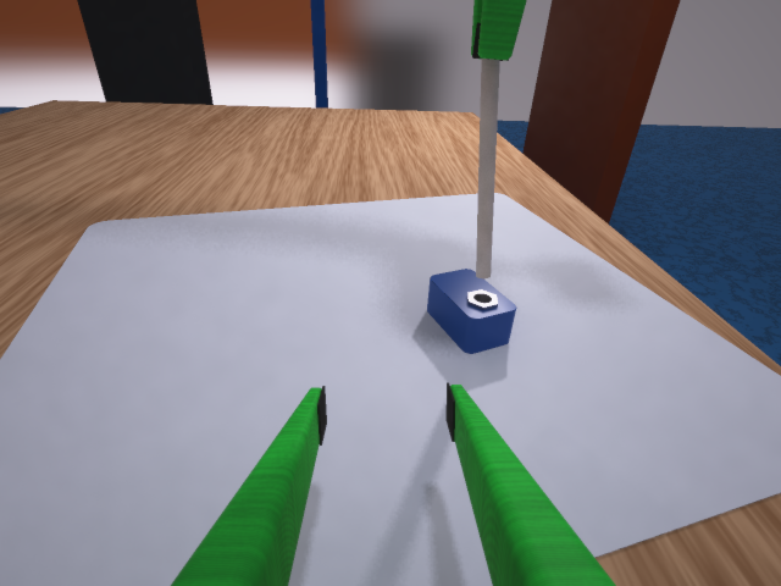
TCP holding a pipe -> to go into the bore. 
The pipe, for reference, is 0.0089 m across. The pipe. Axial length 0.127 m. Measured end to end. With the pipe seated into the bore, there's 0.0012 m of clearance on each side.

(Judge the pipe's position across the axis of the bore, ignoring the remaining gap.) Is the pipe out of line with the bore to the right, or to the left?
left
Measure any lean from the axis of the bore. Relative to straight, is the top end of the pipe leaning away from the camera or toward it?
It leans 4 degrees away from the camera.
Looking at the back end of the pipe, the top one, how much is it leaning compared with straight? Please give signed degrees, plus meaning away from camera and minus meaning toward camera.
+4°
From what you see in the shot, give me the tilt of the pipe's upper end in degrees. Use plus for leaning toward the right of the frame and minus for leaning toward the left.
-7°
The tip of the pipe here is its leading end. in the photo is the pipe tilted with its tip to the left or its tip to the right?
right
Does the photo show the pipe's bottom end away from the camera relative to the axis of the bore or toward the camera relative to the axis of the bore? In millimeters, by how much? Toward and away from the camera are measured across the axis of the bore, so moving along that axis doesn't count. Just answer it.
Toward, 0.6 mm
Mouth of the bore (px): (482, 298)
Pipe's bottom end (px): (483, 275)
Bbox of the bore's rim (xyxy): [473, 293, 491, 303]
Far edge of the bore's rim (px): (483, 293)
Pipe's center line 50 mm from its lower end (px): (486, 194)
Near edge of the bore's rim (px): (481, 302)
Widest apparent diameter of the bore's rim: 18 px
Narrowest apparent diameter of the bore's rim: 9 px
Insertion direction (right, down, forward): [-0.04, 0.85, 0.53]
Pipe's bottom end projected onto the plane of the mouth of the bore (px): (479, 298)
